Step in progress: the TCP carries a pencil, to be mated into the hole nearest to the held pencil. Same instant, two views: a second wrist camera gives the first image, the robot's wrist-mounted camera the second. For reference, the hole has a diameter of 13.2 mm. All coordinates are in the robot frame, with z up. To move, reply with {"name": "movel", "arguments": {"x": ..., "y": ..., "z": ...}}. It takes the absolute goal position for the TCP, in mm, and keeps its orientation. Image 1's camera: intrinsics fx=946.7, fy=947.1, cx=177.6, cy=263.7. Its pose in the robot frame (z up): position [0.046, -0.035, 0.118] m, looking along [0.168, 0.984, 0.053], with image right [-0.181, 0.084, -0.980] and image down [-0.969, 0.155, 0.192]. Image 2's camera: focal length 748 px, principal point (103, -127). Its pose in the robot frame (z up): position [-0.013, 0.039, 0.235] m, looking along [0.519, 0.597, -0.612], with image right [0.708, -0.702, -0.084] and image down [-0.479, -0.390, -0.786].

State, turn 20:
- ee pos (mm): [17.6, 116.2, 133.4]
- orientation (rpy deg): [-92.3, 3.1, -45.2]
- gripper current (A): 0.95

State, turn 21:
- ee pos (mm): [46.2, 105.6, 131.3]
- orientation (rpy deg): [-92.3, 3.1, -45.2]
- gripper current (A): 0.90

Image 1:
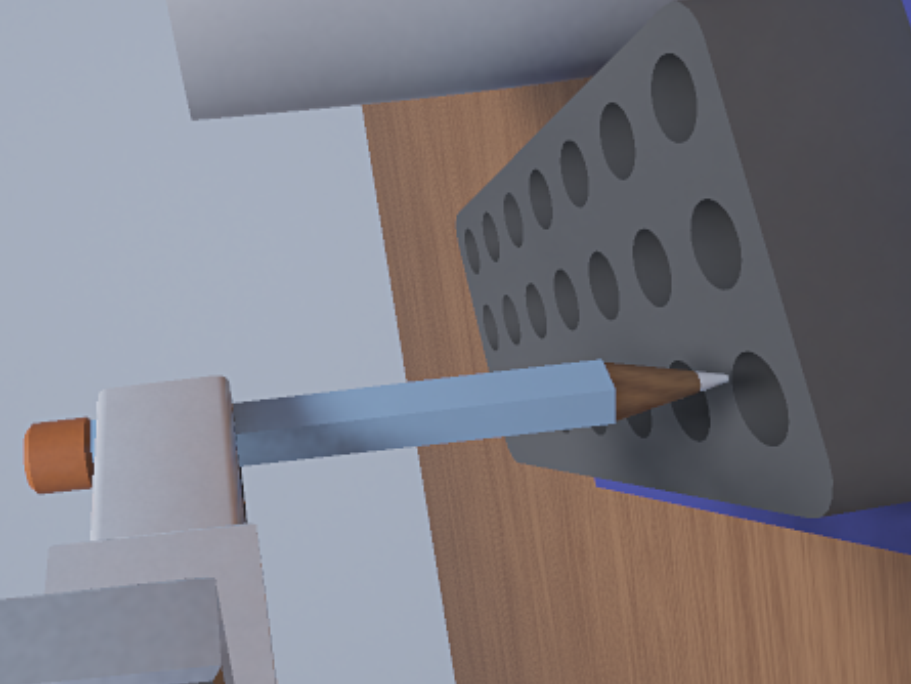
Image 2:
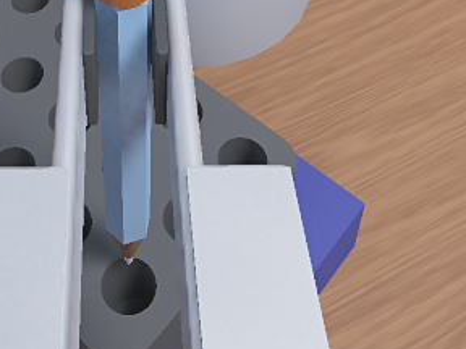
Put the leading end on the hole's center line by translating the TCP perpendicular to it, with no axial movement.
{"name": "movel", "arguments": {"x": 42.8, "y": 102.6, "z": 131.3}}
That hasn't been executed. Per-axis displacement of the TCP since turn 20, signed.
[28.6, -10.6, -2.1]
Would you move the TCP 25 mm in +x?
{"name": "movel", "arguments": {"x": 71.2, "y": 105.6, "z": 131.3}}
